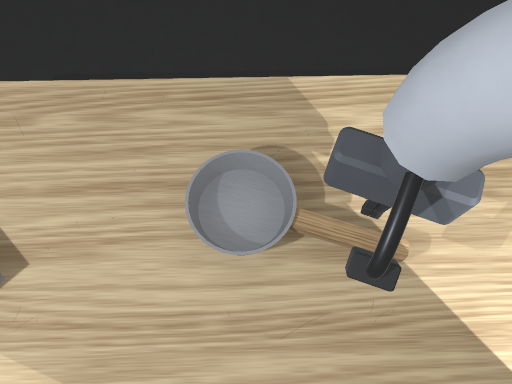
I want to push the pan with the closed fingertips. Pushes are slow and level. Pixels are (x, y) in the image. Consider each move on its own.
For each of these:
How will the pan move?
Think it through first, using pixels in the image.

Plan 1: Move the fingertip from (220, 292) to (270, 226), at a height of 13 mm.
Center of mass: (252, 209)
Looking along the push, its line passes 28 mm right of the center of mass.
Pushing on the right turns it counterclockwise.
Answer: It slides, and turns counterclockwise by about 20° (seen from above).

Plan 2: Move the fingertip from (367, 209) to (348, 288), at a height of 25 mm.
Center of mass: (252, 209)
Looking along the push, its line passes 119 mm left of the center of mass.
Pushing on the left turns it clockwise.
Answer: It slides, and turns clockwise by about 30° (seen from above).

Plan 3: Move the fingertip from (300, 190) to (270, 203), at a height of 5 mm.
Center of mass: (252, 209)
Looking along the push, its line passes 1 mm right of the center of mass.
That leaves almost no lever to turn it.
Answer: It slides along with almost no turn.

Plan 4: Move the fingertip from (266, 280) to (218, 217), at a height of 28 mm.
Center of mass: (252, 209)
Looking along the push, its line passes 36 mm left of the center of mass.
Pushing on the left turns it clockwise.
Answer: It slides, and turns clockwise by about 45° (seen from above).

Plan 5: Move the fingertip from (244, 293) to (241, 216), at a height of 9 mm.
Center of mass: (252, 209)
Looking along the push, its line passes 12 mm left of the center of mass.
Pushing on the left turns it clockwise.
Answer: It slides, and turns clockwise by about 25° (seen from above).
